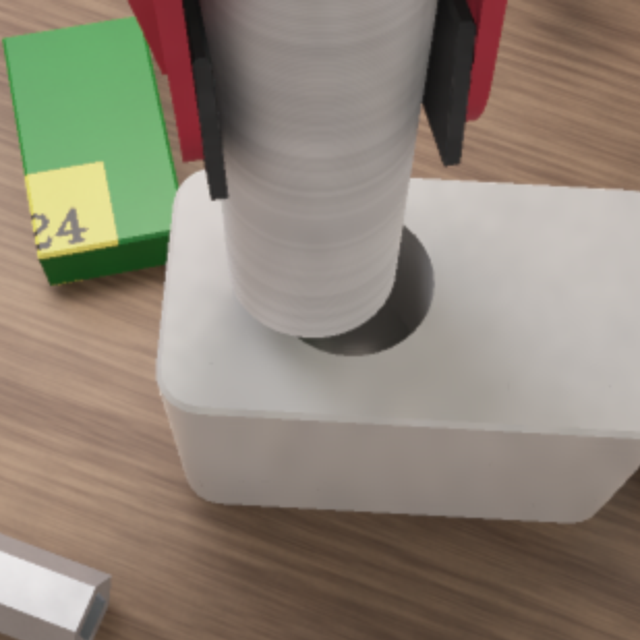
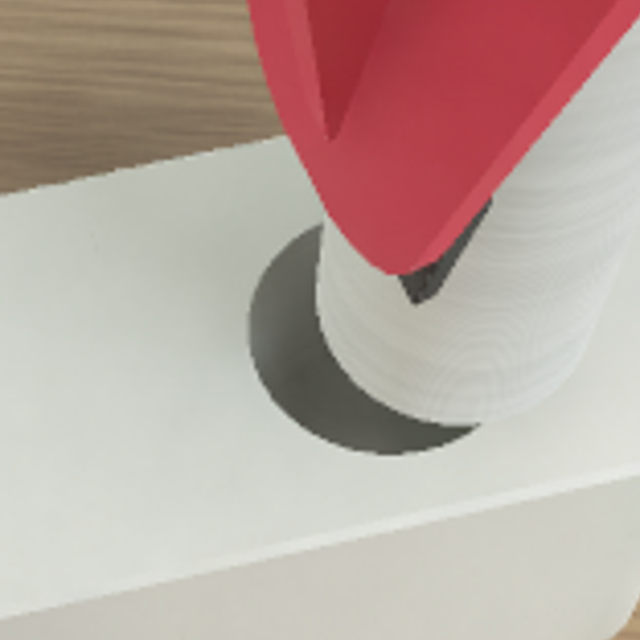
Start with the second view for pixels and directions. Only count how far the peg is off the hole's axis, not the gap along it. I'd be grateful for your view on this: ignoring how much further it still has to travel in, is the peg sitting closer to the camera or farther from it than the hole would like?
farther
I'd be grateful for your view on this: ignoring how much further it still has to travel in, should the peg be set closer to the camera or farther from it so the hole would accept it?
closer
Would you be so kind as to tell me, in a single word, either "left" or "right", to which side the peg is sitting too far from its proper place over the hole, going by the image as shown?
right
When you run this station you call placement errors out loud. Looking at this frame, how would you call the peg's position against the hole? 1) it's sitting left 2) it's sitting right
2
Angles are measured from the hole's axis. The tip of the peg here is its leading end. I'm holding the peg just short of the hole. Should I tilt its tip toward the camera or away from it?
Toward the camera.
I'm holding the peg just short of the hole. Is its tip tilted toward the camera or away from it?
Away from the camera.
